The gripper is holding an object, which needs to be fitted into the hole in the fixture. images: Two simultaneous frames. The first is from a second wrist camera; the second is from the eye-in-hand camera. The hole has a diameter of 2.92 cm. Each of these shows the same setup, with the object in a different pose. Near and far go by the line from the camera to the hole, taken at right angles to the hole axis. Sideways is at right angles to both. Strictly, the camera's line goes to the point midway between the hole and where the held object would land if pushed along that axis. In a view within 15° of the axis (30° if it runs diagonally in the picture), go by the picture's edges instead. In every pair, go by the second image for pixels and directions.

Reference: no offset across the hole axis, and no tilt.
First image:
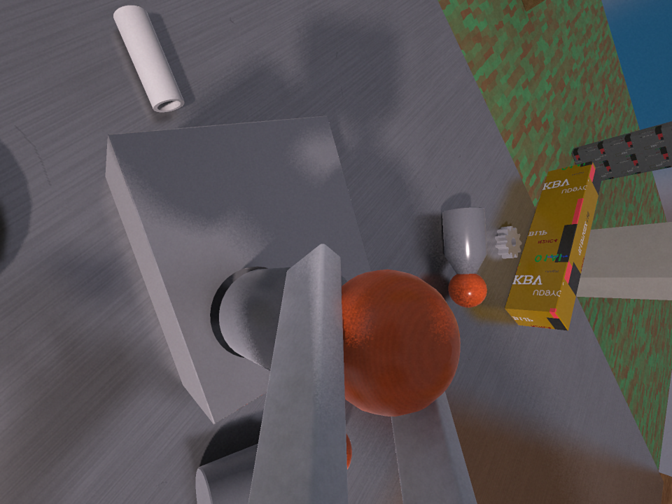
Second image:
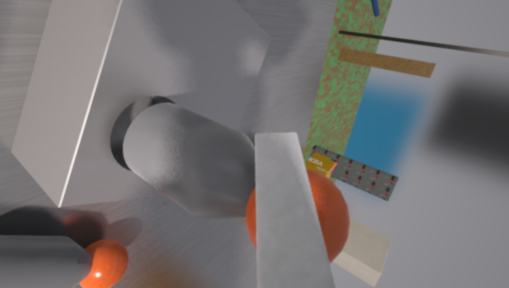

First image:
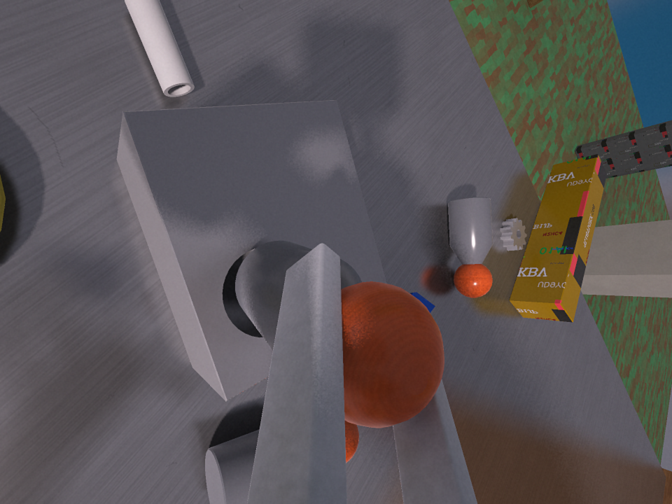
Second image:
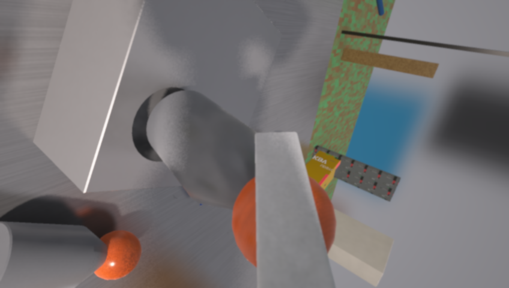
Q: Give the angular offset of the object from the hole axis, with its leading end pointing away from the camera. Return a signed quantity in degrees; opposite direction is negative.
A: 8
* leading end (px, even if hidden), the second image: (183,124)
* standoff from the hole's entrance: 3.3 mm

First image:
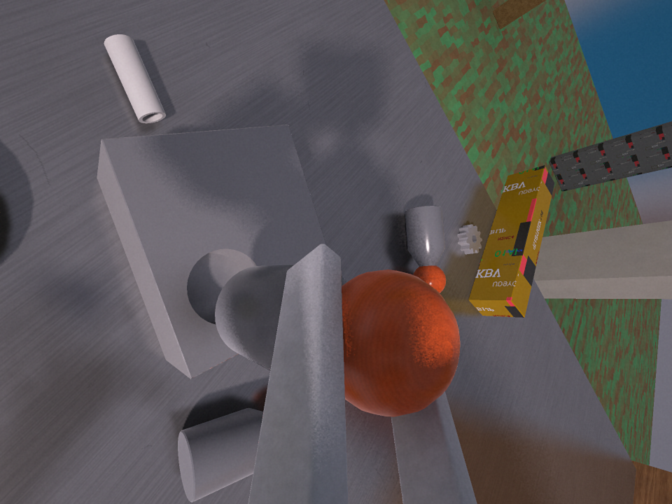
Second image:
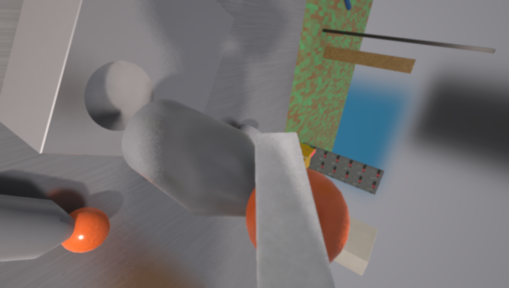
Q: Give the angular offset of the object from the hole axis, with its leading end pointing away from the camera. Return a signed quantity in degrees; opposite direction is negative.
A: 1
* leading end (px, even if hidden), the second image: (160,136)
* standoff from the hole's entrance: 30.8 mm
